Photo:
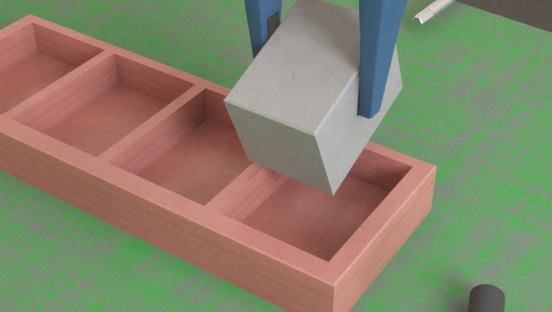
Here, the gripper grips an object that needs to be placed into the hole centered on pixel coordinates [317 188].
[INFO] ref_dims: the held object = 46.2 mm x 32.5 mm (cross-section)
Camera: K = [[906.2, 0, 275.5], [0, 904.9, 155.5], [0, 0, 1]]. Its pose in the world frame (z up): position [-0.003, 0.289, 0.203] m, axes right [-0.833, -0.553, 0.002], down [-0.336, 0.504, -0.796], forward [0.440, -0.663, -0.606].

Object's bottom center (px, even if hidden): [326, 124]
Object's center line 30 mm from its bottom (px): [310, 67]
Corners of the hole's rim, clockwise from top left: [216, 211], [308, 127], [413, 166], [328, 262]
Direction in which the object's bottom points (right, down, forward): [0.21, 0.55, 0.81]
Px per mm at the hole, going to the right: 3.1
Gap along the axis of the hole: 0.011 m
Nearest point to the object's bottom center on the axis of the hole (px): [318, 161]
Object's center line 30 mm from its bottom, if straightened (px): [329, 45]
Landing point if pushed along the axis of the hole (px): [325, 150]
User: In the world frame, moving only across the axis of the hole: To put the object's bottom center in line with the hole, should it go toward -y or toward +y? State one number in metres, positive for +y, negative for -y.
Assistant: 0.018
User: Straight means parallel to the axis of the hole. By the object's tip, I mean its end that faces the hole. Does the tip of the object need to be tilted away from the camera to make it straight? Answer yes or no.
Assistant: no
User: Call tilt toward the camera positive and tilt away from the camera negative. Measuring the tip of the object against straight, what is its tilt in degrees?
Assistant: -19.2°
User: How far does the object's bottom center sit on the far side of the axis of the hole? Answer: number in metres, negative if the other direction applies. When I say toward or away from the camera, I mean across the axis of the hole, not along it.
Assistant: 0.020
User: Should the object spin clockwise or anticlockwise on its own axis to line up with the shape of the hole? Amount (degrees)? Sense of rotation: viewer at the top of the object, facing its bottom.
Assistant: Anticlockwise, 0.6 degrees
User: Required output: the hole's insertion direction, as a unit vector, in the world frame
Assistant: [0.00, 0.00, -1.00]
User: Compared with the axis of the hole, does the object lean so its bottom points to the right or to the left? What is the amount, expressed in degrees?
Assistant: Right, 10.9 degrees
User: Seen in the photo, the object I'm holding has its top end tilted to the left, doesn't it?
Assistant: Yes
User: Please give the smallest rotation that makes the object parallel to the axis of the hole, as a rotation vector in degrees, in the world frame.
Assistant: [22, 0, 0]
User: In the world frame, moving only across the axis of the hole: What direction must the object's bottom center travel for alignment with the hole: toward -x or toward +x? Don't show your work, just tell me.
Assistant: -x
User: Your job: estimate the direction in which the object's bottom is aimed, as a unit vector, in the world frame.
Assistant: [0.00, -0.37, -0.93]
